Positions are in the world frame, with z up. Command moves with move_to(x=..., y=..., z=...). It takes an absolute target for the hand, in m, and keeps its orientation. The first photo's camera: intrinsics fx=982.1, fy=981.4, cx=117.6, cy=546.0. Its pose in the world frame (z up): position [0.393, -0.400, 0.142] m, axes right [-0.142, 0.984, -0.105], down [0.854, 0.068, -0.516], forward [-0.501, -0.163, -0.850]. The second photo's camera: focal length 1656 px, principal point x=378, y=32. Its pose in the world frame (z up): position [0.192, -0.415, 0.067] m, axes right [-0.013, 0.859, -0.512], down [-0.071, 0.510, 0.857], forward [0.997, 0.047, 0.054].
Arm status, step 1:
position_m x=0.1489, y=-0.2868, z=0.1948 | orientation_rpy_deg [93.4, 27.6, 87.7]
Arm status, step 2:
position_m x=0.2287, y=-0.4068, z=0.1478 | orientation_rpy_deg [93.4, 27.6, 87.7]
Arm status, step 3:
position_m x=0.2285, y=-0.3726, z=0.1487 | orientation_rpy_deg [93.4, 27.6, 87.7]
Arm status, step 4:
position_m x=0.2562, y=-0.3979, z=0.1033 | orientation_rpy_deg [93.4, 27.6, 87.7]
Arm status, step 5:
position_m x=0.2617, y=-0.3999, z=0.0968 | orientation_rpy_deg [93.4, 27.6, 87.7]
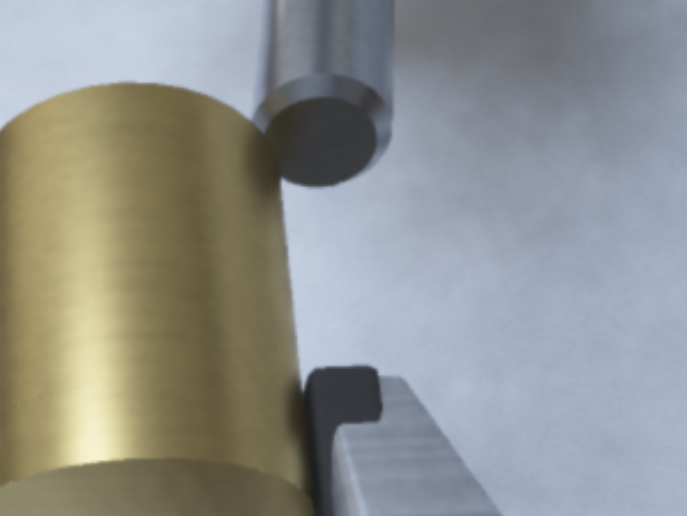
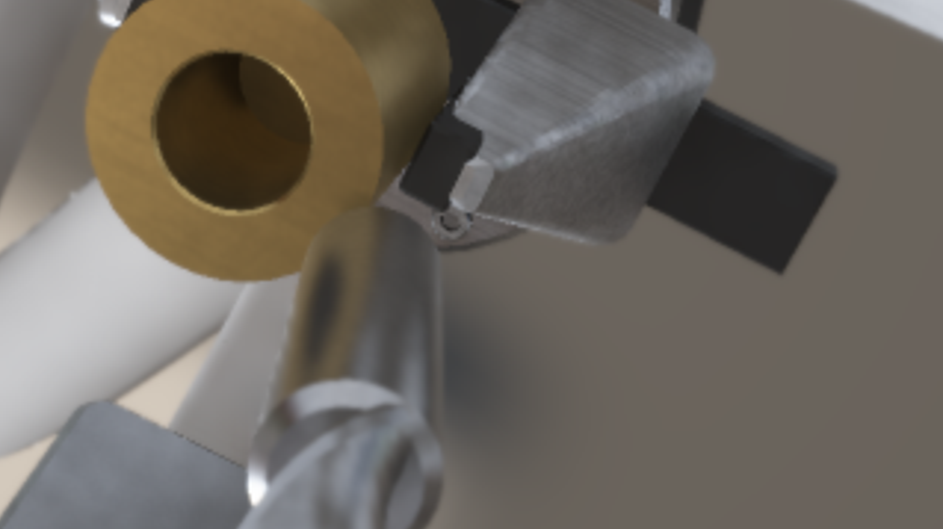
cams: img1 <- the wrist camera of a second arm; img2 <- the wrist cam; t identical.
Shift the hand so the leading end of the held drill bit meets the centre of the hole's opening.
move_to(x=0.2643, y=-0.4154, z=0.0934)
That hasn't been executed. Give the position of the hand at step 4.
x=0.2562, y=-0.3979, z=0.1033
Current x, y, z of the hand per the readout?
x=0.2617, y=-0.3999, z=0.0968
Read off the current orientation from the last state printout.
[93.4, 27.6, 87.7]
